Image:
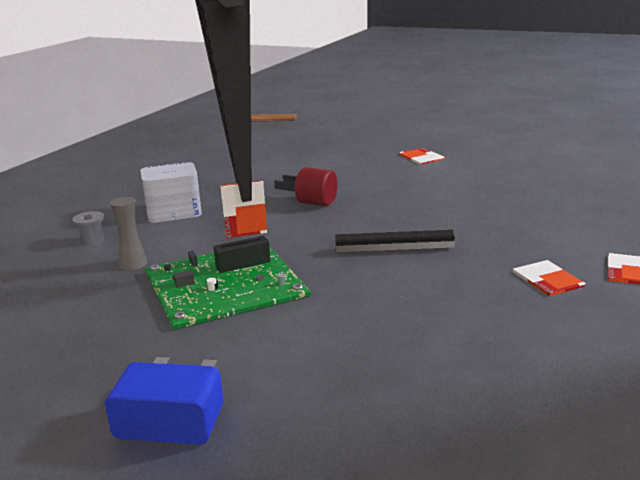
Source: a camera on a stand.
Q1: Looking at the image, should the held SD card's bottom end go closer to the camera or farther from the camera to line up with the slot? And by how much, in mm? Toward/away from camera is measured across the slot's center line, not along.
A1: closer, 0.9 mm

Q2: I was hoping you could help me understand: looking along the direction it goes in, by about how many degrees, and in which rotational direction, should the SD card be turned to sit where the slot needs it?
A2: 9° counterclockwise

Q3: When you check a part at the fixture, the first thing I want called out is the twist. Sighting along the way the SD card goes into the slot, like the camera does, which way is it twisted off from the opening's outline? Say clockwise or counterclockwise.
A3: clockwise

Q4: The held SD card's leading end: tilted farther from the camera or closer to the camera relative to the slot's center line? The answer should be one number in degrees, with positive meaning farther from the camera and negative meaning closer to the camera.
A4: 0

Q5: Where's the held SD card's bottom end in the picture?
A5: (246, 235)

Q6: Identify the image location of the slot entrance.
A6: (241, 243)

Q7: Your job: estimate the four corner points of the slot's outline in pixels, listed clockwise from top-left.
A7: (220, 246), (260, 238), (261, 239), (221, 248)

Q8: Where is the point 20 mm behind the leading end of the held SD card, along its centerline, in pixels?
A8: (243, 203)

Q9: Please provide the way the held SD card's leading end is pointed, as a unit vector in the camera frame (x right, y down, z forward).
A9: [0.04, 0.90, 0.43]

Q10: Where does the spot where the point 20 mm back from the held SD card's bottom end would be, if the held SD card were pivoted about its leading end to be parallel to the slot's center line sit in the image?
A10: (243, 203)

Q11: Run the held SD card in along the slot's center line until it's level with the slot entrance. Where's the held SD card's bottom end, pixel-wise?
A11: (247, 242)

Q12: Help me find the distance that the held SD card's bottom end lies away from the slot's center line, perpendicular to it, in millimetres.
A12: 3.6 mm
